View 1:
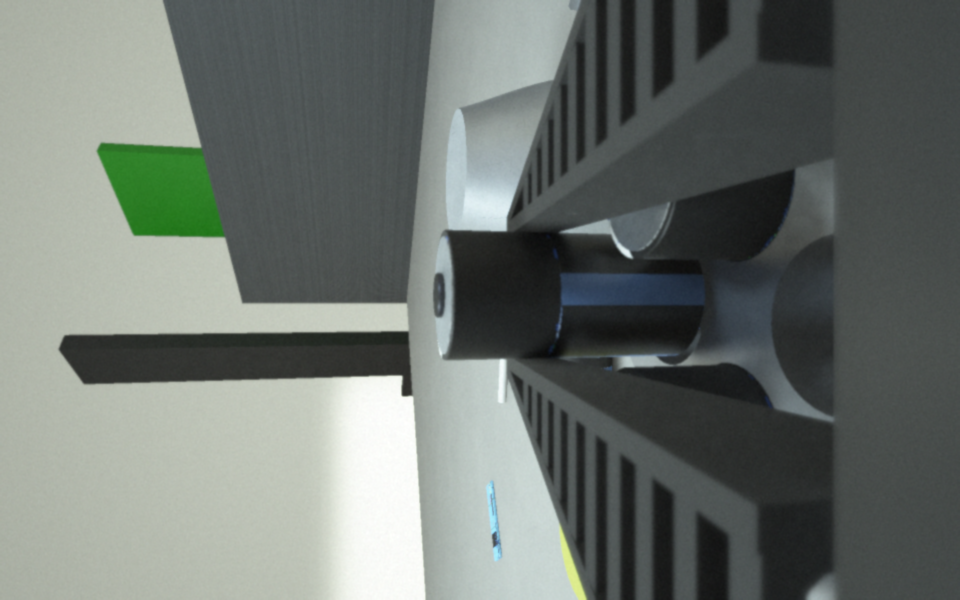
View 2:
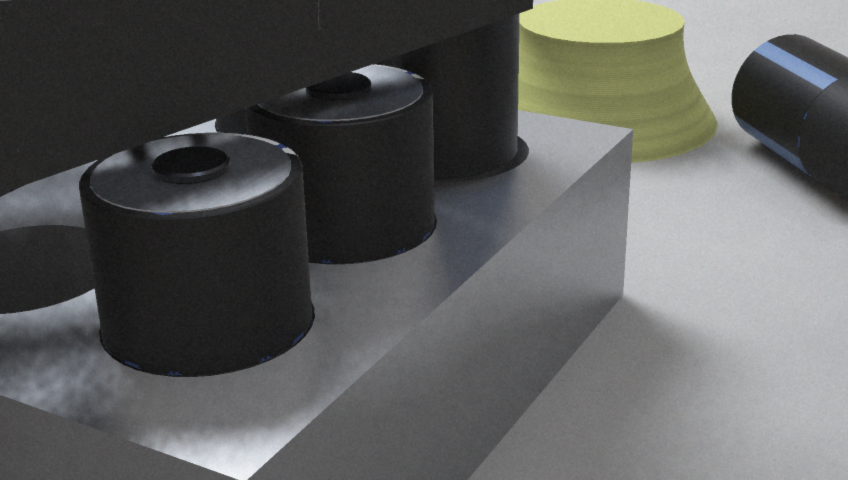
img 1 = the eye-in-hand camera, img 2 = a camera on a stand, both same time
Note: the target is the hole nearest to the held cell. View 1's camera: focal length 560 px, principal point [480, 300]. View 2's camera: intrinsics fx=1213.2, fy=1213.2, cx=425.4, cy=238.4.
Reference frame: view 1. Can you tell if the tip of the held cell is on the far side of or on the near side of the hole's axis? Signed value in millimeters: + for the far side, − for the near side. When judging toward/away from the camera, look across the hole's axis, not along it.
-3

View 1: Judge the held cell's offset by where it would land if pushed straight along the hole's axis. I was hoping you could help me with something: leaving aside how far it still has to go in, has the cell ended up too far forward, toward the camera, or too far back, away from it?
forward

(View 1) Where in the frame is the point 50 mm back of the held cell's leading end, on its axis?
[442, 295]

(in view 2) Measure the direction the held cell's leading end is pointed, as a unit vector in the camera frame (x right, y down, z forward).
[0.02, 0.90, 0.44]

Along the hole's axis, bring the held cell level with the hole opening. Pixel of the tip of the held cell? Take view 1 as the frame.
[675, 295]

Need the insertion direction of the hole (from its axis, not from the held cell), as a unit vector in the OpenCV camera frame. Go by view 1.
[0.98, 0.00, 0.20]

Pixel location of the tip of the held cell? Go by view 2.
[438, 149]

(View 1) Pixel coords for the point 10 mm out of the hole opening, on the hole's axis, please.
[627, 304]

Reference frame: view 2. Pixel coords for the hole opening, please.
[448, 149]

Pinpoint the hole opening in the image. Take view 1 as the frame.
[669, 304]

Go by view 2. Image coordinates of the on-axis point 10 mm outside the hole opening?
[448, 92]

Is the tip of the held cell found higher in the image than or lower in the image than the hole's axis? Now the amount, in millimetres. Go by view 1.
Higher, 2 mm

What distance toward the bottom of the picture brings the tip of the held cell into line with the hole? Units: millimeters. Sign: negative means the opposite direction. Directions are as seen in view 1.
2

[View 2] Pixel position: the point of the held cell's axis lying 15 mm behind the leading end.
[436, 61]

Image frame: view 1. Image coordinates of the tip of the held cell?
[670, 295]

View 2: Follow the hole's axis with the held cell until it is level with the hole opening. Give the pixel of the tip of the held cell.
[438, 156]
